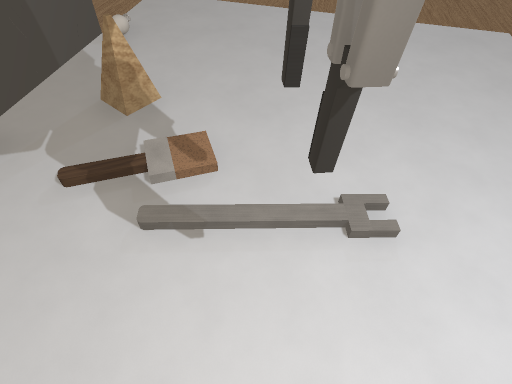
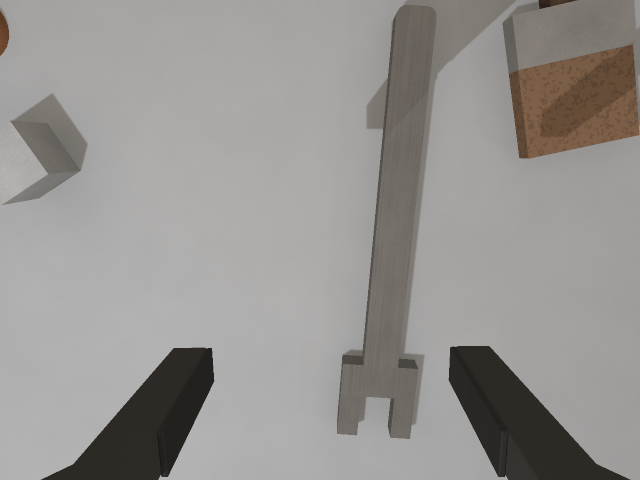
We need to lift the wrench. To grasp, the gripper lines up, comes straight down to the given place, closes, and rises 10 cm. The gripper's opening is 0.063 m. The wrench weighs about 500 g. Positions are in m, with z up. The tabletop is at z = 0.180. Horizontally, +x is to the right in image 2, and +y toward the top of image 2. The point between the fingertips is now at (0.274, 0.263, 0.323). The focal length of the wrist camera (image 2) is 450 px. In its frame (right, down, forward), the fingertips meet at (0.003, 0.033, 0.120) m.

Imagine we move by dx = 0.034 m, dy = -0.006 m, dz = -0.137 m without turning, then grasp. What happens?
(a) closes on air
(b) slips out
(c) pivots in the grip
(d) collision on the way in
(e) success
e

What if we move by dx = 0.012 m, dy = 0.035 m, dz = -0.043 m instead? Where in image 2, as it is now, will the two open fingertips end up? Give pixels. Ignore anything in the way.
(274, 213) and (456, 211)

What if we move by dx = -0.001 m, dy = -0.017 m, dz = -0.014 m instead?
(225, 394) and (430, 393)

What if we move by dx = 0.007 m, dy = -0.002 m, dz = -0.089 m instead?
(275, 276) and (412, 275)

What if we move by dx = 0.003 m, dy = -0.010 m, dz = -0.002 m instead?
(227, 394) and (455, 393)

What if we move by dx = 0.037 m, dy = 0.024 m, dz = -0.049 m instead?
(345, 241) and (520, 239)

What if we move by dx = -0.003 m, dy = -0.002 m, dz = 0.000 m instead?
(203, 372) and (438, 371)

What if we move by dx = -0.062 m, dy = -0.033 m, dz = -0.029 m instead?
(61, 411) and (240, 411)

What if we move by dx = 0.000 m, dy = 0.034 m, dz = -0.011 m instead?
(217, 234) and (445, 231)
